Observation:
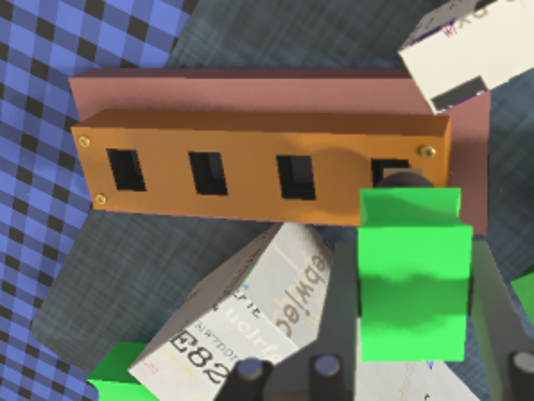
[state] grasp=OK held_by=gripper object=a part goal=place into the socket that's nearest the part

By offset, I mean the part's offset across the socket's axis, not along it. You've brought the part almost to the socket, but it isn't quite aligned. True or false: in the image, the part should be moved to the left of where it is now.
True
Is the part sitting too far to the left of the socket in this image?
No
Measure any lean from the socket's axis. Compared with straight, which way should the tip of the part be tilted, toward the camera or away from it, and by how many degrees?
Toward the camera, 5°
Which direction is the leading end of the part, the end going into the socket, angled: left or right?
left
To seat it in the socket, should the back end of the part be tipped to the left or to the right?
left
